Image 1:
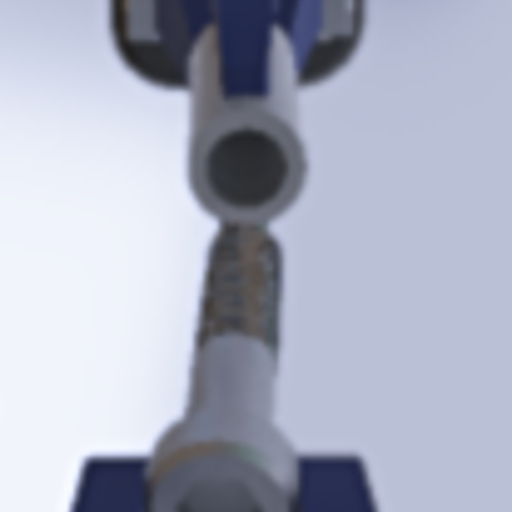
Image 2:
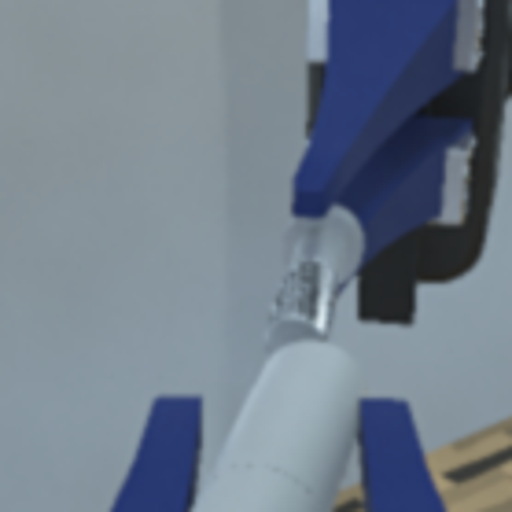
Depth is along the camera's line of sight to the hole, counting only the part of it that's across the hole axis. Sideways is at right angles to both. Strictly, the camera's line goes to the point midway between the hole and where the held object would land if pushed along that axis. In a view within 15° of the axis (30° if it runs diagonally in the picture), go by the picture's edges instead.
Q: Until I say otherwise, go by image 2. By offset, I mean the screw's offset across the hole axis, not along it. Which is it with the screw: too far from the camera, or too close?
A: Too far from the camera, 2 mm.

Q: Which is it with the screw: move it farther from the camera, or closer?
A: Move it closer to the camera, 2 mm.

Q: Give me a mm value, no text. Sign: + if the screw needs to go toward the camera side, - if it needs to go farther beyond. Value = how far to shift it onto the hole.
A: 2

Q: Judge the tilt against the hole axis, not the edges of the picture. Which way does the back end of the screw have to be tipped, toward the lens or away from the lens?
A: Toward the lens

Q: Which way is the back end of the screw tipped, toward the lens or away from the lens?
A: Away from the lens

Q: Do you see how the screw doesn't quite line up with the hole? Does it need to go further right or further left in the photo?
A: It needs to go further right.

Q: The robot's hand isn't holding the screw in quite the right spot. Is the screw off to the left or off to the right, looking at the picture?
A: It's off to the left.

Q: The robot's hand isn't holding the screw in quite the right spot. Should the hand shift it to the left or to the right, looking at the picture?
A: It should shift it to the right.

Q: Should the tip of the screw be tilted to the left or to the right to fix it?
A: The tip should be tilted to the left.
